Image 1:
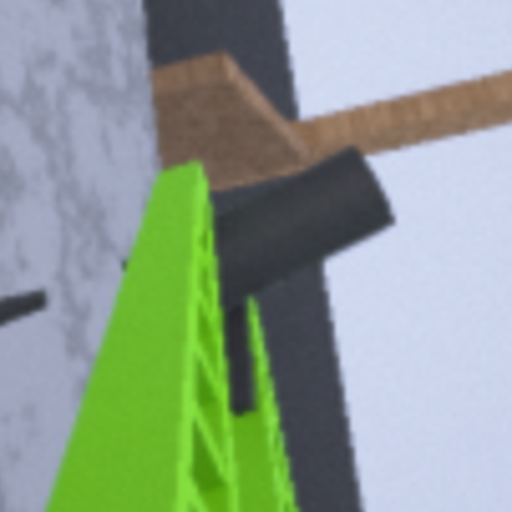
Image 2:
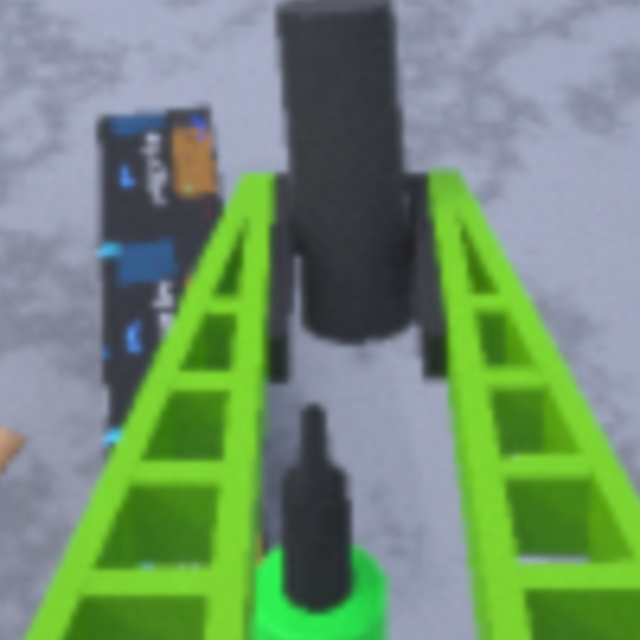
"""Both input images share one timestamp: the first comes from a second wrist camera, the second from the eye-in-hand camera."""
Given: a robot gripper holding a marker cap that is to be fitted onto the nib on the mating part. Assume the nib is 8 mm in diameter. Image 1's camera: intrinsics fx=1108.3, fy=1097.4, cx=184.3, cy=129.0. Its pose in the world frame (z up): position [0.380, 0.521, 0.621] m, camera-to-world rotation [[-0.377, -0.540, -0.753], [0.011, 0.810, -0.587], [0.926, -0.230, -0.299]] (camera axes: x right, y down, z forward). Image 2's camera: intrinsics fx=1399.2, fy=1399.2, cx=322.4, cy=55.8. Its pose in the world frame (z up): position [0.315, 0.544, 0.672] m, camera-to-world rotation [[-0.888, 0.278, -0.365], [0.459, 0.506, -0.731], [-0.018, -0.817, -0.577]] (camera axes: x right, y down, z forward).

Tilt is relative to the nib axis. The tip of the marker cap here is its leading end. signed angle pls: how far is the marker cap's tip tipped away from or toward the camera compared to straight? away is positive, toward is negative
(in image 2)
-13°
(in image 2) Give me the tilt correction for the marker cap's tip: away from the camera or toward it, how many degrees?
Away from the camera, 13°
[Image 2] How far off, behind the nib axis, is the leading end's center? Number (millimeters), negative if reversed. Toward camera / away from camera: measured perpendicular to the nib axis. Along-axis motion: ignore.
+0.3
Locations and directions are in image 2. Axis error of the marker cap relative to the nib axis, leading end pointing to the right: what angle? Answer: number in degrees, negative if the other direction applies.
+4
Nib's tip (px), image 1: [45, 298]
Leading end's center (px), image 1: [140, 302]
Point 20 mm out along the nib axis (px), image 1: [198, 251]
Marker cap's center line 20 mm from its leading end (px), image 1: [284, 229]
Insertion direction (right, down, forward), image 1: [-0.94, 0.31, 0.15]
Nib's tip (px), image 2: [313, 410]
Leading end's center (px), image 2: [359, 322]
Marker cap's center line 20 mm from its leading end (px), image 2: [343, 127]
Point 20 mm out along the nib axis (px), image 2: [309, 245]
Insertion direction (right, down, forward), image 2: [0.02, 0.90, 0.43]
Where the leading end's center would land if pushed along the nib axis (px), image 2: [360, 408]
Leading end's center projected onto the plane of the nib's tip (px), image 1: [60, 326]
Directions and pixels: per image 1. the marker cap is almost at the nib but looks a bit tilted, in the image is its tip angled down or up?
its tip is angled down.
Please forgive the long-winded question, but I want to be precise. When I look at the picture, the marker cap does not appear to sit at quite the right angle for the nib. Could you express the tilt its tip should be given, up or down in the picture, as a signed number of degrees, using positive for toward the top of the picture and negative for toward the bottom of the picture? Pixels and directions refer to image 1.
+10°
